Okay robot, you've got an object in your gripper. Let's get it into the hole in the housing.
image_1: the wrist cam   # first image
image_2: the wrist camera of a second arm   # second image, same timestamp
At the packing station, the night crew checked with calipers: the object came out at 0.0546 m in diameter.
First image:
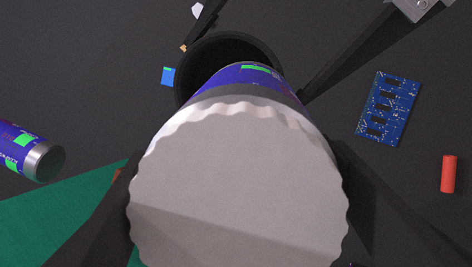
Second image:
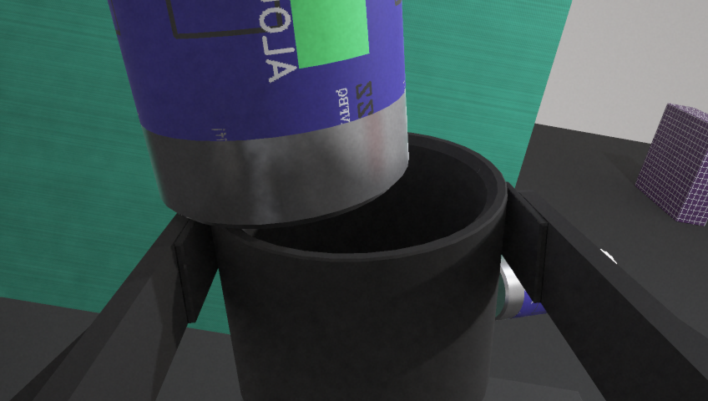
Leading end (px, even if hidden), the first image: [247, 108]
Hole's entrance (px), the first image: [228, 89]
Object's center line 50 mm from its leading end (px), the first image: [245, 130]
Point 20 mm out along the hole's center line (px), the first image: [225, 93]
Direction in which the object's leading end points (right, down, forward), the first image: [0.05, -0.26, 0.96]
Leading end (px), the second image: [286, 173]
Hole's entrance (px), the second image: [356, 179]
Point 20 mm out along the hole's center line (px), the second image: [352, 91]
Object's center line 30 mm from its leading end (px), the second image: [266, 36]
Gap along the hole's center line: 1.7 mm
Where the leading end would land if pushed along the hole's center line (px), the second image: [287, 180]
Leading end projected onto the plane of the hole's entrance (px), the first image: [247, 108]
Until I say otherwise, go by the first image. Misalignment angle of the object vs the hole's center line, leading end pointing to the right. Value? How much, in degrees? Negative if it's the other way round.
-1
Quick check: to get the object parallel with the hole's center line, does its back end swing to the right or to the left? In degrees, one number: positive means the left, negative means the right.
1
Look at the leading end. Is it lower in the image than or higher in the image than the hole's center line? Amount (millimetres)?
Lower, 10.9 mm
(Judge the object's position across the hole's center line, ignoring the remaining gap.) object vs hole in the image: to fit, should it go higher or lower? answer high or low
high
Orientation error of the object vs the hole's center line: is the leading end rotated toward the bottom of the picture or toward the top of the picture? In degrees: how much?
Up, 3°
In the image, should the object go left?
Yes
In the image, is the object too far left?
No
